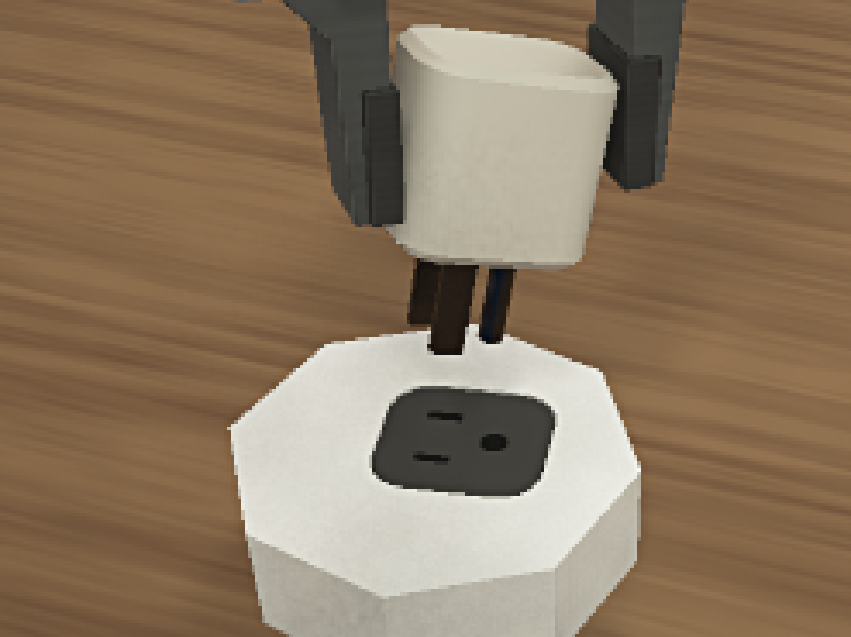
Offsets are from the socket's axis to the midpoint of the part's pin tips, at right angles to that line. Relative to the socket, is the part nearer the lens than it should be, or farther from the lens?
Farther
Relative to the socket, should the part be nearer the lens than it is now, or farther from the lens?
Nearer
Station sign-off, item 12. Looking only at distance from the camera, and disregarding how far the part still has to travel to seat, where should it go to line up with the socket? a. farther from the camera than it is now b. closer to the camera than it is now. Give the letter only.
b
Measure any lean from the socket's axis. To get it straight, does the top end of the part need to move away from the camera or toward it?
Toward
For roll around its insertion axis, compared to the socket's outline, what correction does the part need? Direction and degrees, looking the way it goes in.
Clockwise 30°
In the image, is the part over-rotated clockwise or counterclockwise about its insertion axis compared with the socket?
counterclockwise
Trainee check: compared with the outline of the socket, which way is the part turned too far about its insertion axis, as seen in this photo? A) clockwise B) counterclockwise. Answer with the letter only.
B
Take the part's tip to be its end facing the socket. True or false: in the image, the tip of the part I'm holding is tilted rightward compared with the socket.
False
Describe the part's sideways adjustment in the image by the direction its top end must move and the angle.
Left, 13°
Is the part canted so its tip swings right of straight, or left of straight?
Left
